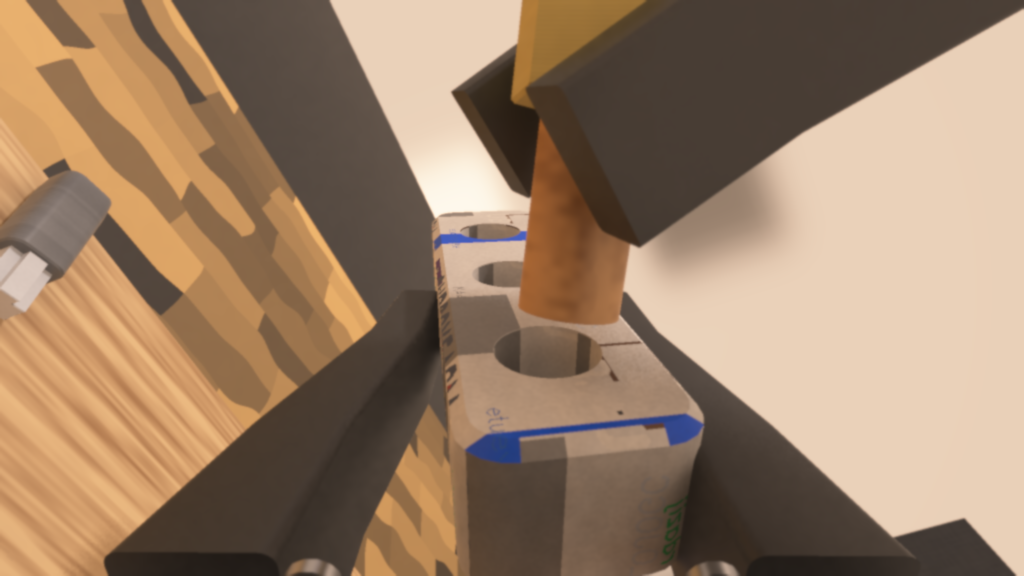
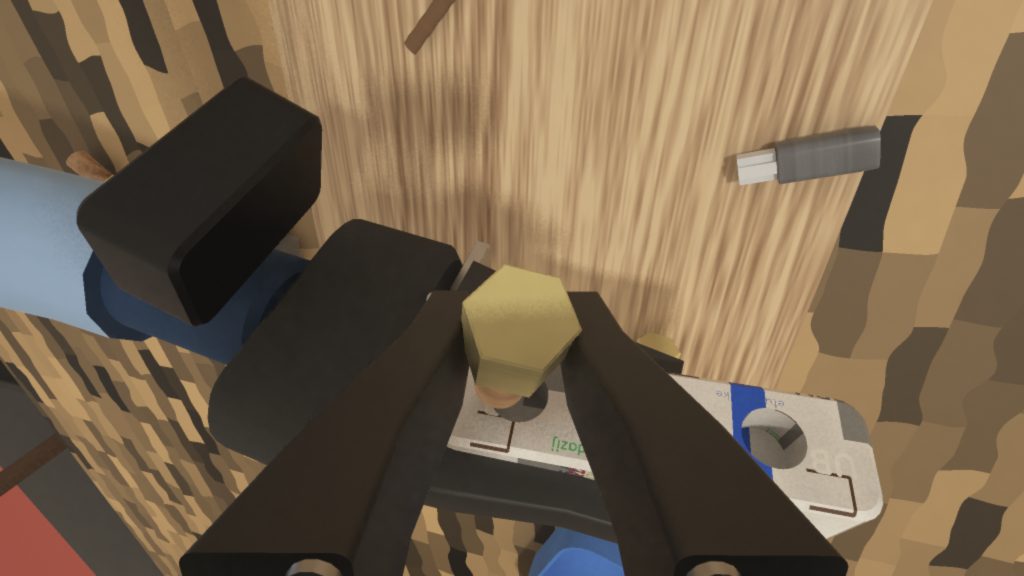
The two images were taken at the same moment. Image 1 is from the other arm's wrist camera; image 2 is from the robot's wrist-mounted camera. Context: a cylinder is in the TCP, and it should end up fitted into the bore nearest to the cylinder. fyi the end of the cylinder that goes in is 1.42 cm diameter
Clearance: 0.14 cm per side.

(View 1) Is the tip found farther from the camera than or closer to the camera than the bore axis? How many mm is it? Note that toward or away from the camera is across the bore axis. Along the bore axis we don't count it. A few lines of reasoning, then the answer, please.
View 1: tip at [568, 311], bore at [547, 349]
View 2: tip at [499, 382], bore at [519, 394]
Let g be the gap along the axis, d the offset away from view 1's camera, and s the offset to the right in view 1
s ≈ 2.8 mm
In view 1 it looks 5.4 mm out along the axis: 0.88 g + 0.48 d - 0.01 s = 5.4
In view 2 it looks -5.1 mm across the axis (right is positive): 0.88 d - 0.48 s = -5.1
Solving: g = 8.5 mm, d = -4.3 mm
Answer: Closer, 4.3 mm

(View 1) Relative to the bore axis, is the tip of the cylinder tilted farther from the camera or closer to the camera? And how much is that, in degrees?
Closer, 12°

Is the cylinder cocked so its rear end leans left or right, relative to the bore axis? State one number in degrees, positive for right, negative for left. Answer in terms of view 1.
+5

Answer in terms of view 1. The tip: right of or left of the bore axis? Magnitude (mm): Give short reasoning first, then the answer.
Tip at [568, 311], bore at [547, 349]
Gap along the axis ≈ 8.5 mm
Pushed straight in, it lands at [565, 364]
Its miss has a component of 18.4 px right
Scale that way ≈ 6.65 px/mm
Offset = 18.4 / 6.65 = 2.8 mm
Answer: Right, 2.8 mm
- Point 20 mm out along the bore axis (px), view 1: [552, 223]
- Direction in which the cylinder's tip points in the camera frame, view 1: [-0.11, 0.98, 0.18]
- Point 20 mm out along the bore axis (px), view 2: [517, 360]
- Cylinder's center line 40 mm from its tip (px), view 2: [518, 326]
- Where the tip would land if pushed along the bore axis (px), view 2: [501, 396]
